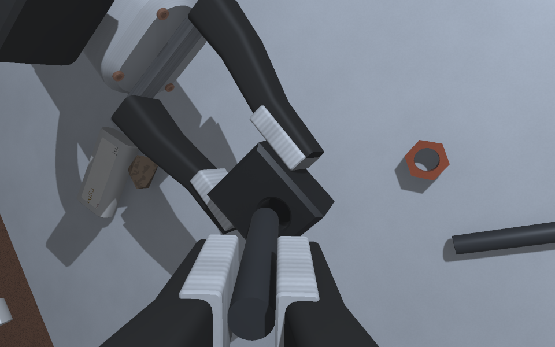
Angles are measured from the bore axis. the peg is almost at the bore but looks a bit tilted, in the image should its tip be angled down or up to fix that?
its tip should be angled down.

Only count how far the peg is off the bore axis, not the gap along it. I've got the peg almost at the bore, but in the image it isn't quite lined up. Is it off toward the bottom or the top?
bottom

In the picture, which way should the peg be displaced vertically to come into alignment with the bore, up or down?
Up

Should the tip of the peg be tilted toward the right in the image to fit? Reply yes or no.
yes

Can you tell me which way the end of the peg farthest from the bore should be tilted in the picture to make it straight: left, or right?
Left

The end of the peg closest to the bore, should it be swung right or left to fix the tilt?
It should be swung right.

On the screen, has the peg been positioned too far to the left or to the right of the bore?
It has been positioned too far to the left.
